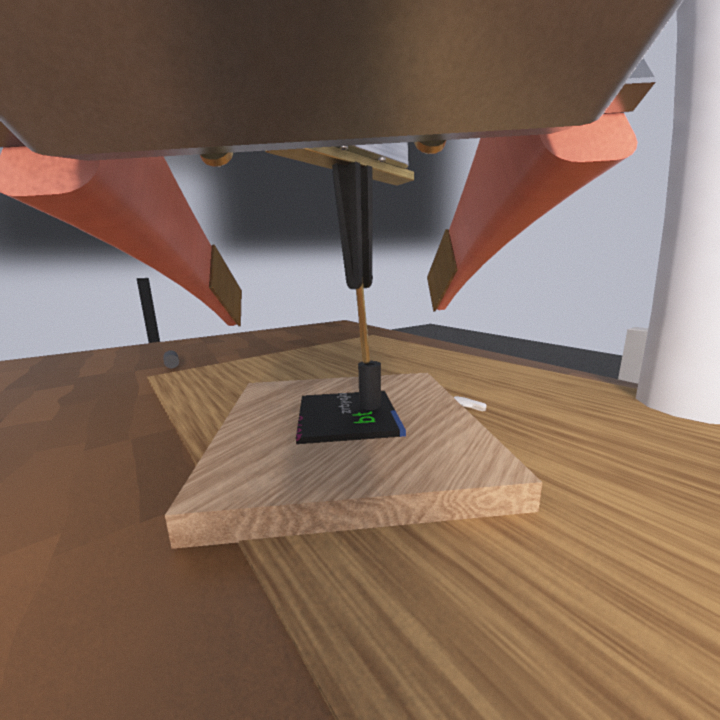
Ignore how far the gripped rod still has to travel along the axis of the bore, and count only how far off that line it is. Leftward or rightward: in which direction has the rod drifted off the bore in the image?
Leftward
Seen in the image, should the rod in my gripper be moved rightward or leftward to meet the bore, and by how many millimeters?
Rightward, 2 mm
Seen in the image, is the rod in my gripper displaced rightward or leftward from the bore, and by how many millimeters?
Leftward, 2 mm
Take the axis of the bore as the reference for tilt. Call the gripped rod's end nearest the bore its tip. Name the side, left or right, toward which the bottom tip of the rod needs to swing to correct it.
left
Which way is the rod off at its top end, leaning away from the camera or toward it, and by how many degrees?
Toward the camera, 5°
